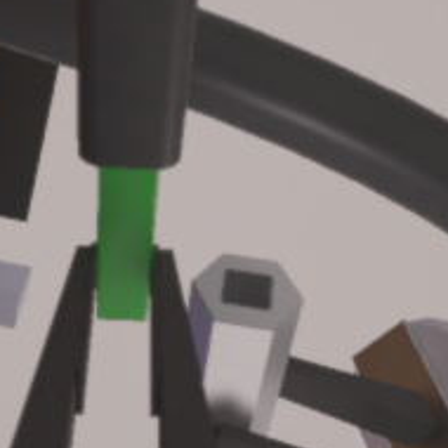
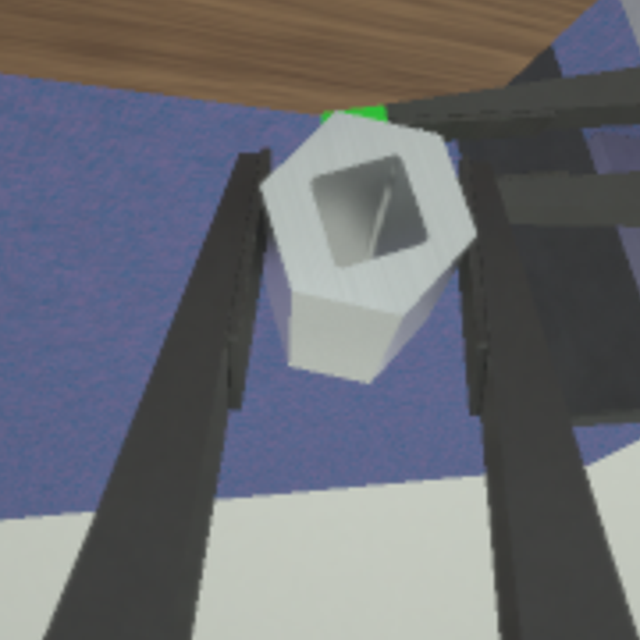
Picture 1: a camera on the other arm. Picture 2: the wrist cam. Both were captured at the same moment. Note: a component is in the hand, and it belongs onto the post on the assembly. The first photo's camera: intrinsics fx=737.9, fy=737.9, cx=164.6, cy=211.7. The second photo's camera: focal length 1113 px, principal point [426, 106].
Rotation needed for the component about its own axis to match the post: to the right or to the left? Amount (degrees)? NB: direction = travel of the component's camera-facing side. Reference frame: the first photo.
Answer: 9.7° right
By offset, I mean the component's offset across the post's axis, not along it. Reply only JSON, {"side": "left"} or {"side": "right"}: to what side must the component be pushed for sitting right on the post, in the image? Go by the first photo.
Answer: {"side": "left"}
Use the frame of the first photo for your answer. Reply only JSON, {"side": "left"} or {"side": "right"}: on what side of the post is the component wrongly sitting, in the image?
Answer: {"side": "right"}
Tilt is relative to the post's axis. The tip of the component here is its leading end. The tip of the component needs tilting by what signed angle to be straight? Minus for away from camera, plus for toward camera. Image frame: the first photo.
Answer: +3.2°
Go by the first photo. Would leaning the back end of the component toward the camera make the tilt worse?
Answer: Yes
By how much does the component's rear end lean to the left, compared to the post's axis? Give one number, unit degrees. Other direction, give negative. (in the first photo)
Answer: -0.5
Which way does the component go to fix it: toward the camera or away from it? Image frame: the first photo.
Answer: Toward the camera, 8.2 mm.
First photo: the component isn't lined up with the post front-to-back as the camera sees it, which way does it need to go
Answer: forward, toward the camera
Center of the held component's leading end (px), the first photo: [247, 288]
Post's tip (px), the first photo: [122, 301]
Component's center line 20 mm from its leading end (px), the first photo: [234, 354]
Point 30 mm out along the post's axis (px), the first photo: [118, 391]
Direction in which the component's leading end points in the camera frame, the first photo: [0.07, -0.77, -0.63]
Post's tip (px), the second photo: [357, 138]
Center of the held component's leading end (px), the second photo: [345, 305]
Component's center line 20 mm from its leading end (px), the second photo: [353, 270]
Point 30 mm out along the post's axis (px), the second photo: [358, 54]
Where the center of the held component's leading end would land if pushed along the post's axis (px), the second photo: [345, 306]
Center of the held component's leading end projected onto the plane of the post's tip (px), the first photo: [248, 286]
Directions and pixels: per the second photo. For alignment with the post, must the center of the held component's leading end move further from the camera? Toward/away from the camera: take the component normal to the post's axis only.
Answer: Yes
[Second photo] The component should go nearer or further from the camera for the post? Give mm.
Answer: Further, 24.9 mm.
